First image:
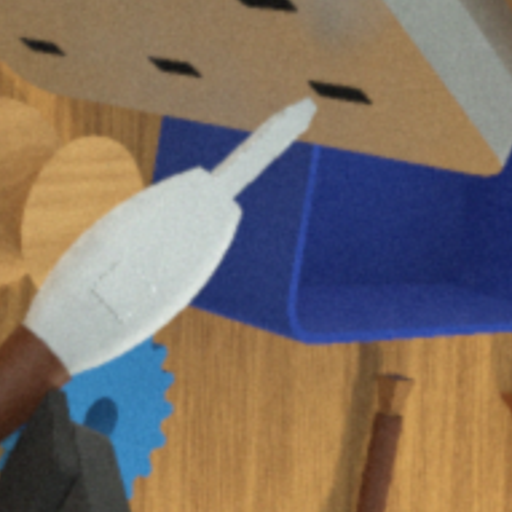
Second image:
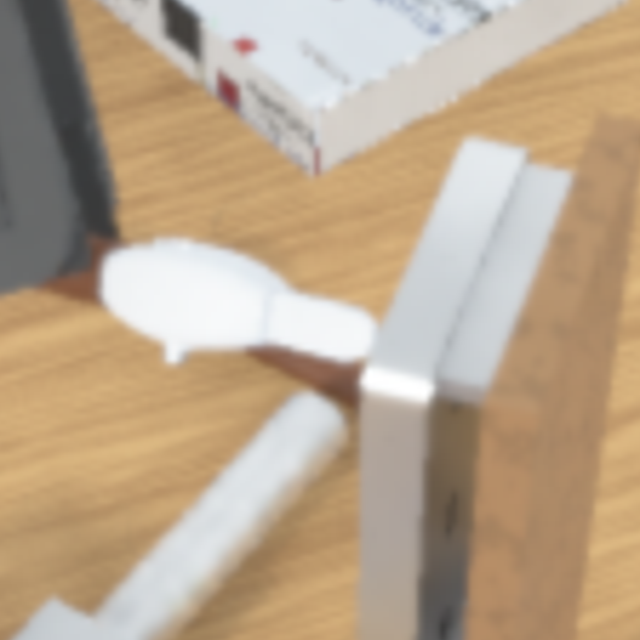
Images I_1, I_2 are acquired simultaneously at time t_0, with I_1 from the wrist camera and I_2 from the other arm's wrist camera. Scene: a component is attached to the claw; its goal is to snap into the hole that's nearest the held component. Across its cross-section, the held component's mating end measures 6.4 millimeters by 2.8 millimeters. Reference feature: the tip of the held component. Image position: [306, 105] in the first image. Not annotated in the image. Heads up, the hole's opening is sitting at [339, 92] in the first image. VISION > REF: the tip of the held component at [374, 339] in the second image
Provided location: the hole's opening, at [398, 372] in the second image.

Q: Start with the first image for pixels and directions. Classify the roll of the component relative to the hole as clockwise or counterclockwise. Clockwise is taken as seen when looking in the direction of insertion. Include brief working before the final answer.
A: Across its leading end, its midline runs from [301, 100] to [311, 110]
Matched to the hole, that would run from [304, 100] to [308, 109]
So it's rolled about 37° counterclockwise
Answer: counterclockwise
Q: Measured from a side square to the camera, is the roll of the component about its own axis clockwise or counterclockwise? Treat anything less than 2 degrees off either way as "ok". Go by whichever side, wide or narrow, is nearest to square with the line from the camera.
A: clockwise
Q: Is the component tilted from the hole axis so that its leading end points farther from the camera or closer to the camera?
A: farther
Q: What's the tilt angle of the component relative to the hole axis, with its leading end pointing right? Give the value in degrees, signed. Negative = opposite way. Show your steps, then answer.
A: Leading end at [306, 105]
30 mm back along its center line: [109, 290]
If it were straight, that would be at [183, 347]
The difference has a component of 90.7 px left
At about 9.79 px/mm, that's 90.7 / 9.79 = 9.3 mm
Its tail end leans asin(9.3 / 30) = 18° that way, so its leading end points right
Answer: 18
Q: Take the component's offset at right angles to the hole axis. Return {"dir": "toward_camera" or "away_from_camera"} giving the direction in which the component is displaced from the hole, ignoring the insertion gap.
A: {"dir": "toward_camera"}
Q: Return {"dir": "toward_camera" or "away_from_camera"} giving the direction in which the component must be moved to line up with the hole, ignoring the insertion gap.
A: {"dir": "away_from_camera"}
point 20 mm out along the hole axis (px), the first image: [261, 247]
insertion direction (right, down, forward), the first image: [0.49, -0.84, 0.23]
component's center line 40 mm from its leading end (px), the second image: [114, 276]
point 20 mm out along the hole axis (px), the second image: [240, 336]
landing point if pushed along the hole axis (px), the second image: [408, 347]
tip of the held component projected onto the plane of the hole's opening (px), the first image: [323, 72]
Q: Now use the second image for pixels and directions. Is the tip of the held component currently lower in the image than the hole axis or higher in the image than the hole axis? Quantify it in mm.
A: higher, 3.3 mm
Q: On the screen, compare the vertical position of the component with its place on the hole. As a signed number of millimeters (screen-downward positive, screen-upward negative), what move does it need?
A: +3.3 mm
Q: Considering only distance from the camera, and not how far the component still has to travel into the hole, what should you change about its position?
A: Move it closer to the camera
